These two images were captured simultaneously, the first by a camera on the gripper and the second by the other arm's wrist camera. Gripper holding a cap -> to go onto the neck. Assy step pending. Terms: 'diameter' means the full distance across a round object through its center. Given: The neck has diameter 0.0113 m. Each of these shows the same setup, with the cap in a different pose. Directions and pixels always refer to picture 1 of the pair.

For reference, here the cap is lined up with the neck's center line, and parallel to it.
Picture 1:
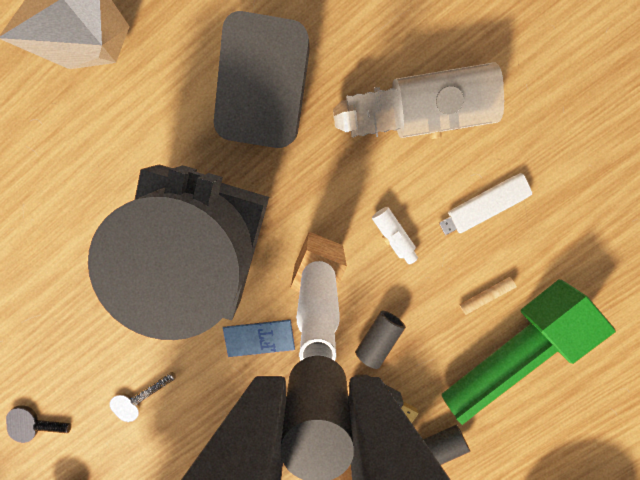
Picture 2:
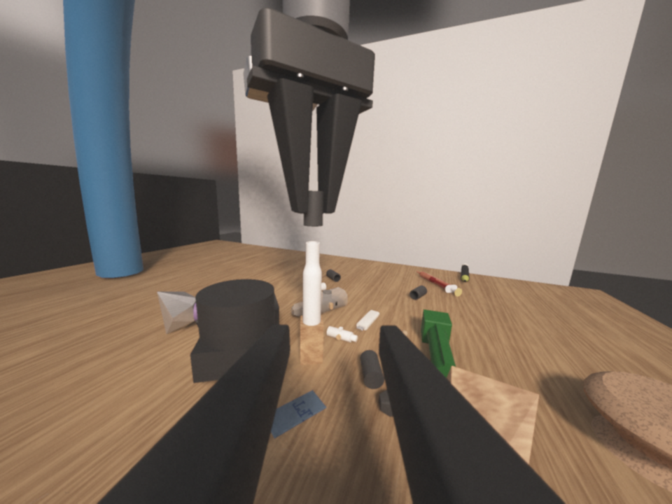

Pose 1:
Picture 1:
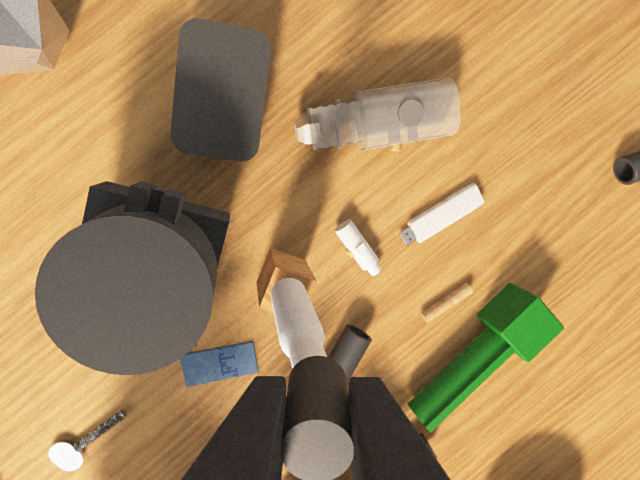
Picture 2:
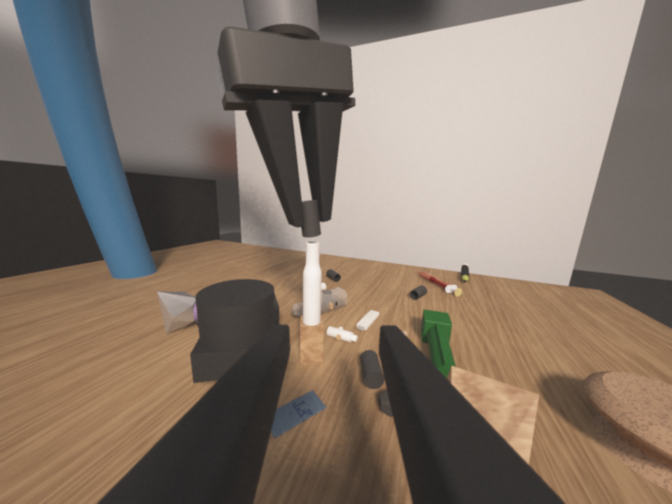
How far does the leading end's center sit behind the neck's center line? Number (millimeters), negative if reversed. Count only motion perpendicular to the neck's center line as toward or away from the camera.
-2.2
